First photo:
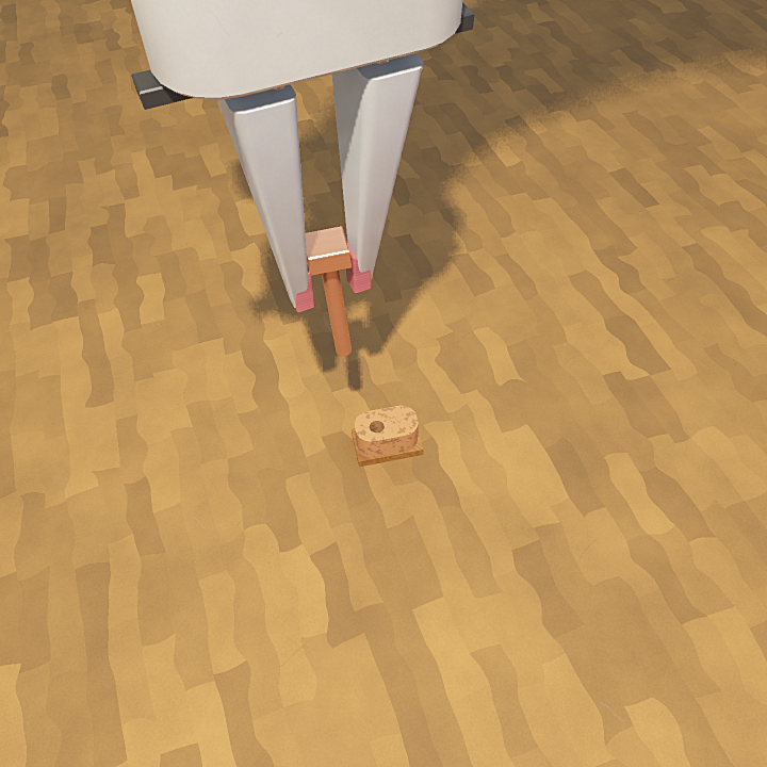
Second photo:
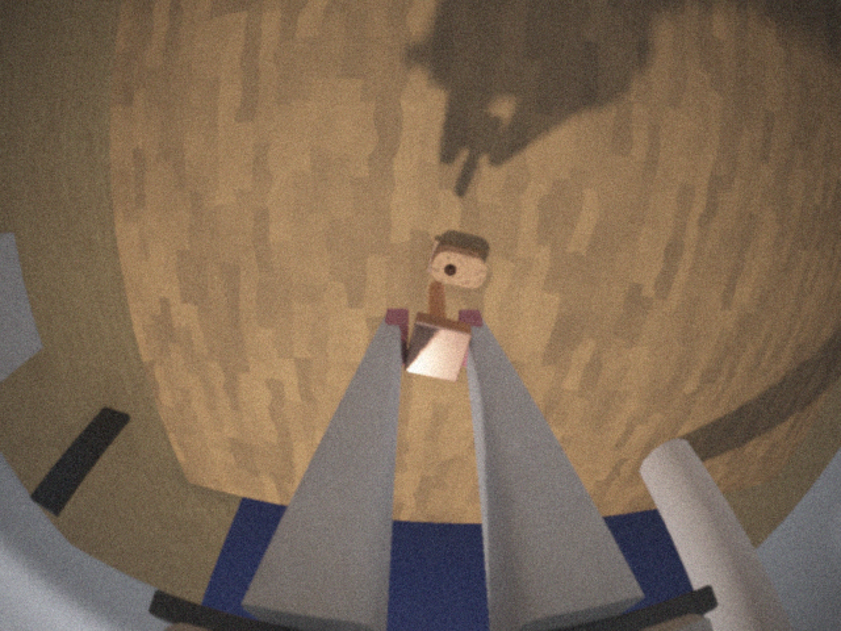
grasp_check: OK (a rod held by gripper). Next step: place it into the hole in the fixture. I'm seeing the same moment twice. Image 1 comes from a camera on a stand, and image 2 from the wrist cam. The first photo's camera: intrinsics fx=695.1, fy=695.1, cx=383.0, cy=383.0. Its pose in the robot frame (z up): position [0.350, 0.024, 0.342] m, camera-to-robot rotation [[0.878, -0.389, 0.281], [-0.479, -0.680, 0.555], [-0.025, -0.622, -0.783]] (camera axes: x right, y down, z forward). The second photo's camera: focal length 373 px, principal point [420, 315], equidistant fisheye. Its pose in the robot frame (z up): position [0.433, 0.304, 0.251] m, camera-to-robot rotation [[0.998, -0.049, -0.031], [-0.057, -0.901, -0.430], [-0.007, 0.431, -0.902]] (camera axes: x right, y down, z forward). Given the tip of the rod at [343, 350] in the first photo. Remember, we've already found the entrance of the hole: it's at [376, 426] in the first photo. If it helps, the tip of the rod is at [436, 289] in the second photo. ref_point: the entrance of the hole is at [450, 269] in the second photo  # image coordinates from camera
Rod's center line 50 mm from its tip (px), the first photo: [330, 272]
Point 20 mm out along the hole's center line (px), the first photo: [375, 405]
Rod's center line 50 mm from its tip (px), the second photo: [436, 331]
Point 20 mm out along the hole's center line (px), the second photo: [452, 280]
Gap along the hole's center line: 60 mm
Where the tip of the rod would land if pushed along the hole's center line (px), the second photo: [433, 254]
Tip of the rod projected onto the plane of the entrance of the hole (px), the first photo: [351, 420]

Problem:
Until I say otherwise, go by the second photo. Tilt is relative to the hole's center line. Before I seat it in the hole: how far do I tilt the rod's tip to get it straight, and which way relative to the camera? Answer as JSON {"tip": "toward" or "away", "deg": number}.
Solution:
{"tip": "toward", "deg": 4}

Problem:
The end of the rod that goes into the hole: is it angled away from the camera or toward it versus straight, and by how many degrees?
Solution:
Away from the camera, 4°

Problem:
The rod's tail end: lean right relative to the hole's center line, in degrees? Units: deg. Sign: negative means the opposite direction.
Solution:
-1

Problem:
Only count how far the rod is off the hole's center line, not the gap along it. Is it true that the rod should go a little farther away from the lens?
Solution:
Yes

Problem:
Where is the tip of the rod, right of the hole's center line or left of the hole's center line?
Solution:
Left

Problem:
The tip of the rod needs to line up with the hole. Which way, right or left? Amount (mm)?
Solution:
Right, 9 mm

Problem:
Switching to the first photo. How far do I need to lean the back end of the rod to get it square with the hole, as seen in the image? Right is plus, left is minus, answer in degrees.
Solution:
3°

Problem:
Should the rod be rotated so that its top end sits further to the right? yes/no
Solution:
yes
